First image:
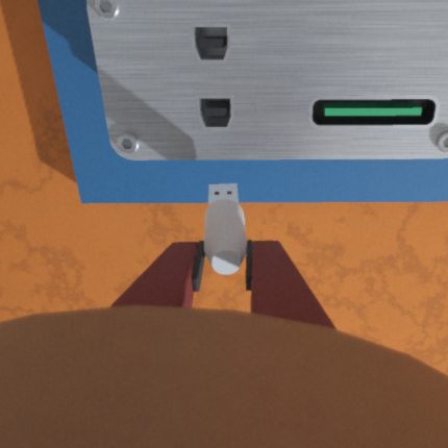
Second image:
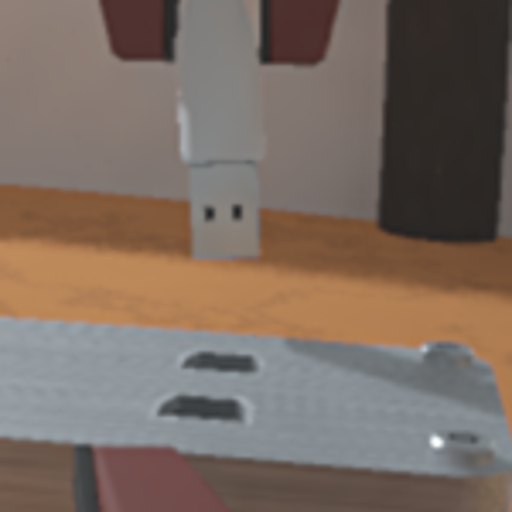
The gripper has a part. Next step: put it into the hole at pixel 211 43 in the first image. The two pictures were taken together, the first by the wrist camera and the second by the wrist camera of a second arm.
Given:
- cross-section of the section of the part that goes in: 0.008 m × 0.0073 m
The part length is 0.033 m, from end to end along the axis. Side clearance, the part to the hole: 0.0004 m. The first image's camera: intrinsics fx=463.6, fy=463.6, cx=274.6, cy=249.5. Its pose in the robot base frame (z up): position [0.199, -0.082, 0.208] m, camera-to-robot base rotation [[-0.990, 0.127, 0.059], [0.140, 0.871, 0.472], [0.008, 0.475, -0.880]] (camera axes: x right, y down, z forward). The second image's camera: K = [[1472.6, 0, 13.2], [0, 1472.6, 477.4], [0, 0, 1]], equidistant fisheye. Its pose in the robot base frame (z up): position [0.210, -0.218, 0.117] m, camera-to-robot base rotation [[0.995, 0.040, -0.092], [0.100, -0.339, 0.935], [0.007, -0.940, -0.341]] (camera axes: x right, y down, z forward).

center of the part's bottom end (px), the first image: (223, 194)
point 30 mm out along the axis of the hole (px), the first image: (195, 55)
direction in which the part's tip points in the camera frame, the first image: [-0.11, -0.57, 0.81]
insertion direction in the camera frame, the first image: [-0.01, -0.48, 0.88]
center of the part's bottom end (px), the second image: (228, 256)
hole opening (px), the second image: (204, 407)
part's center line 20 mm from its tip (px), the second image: (220, 98)
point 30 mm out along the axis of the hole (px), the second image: (216, 112)
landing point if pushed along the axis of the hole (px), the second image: (225, 317)
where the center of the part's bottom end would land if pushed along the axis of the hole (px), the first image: (225, 185)

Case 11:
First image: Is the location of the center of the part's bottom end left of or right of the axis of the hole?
right

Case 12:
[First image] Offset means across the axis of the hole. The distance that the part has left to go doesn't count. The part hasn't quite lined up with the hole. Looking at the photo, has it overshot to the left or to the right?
It has overshot to the right.

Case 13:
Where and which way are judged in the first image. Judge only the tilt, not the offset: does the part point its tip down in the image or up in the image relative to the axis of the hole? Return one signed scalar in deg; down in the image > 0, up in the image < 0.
-7

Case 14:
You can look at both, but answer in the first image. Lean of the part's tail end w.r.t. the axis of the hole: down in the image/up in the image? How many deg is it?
7 deg down

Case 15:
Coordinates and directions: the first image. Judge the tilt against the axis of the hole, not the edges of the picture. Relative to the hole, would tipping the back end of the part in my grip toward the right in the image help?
No

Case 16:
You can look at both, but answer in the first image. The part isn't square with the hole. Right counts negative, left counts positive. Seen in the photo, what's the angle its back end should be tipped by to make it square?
6°

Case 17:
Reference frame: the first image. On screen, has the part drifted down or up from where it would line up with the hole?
Down

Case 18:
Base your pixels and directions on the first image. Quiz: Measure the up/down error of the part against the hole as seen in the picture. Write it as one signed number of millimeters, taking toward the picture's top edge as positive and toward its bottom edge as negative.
-39.7 mm
